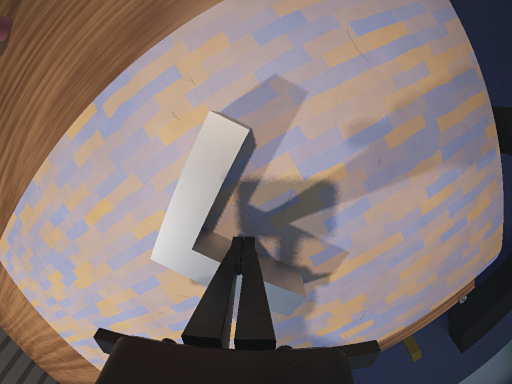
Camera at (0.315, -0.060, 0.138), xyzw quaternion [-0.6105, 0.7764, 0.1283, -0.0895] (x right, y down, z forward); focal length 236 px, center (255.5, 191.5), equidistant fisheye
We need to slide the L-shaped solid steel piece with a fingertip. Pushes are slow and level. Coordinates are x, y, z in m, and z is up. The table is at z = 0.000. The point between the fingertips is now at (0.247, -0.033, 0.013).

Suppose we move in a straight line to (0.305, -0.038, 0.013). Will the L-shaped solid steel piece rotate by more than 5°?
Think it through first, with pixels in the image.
The push goes from (243, 242) to (224, 147).
In the image, it goes mostly up.
The center of mass is at (220, 233).
The push's line passes right of the center of mass.
Pushing up, right of the center of mass, turns it counterclockwise.
Answer: Yes.

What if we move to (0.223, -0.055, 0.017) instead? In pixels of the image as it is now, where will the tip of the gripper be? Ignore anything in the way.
(286, 269)

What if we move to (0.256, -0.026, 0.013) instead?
(228, 232)

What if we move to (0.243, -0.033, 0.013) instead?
(245, 248)

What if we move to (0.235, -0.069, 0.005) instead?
(302, 239)

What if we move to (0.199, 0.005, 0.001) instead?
(214, 293)

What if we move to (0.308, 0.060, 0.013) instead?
(88, 183)
